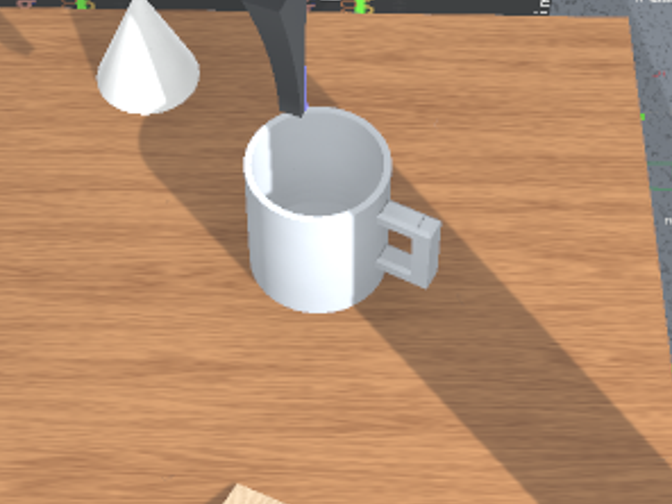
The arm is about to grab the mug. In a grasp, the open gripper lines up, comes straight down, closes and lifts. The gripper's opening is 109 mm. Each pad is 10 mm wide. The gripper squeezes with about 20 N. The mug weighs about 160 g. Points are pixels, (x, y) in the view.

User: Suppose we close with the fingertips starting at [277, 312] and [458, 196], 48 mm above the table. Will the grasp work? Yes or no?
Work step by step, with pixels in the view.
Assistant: Way in: clear.
The fingers overlap it by 15 mm from their tips.
Width at the pads: 13 mm
Once gripped, the pads press on it head-on.
Weight: about 160 g
Center of mass: [329, 222], 38 mm horizontally from the middle of where it's gripped
The pads can hold that.
Answer: Yes
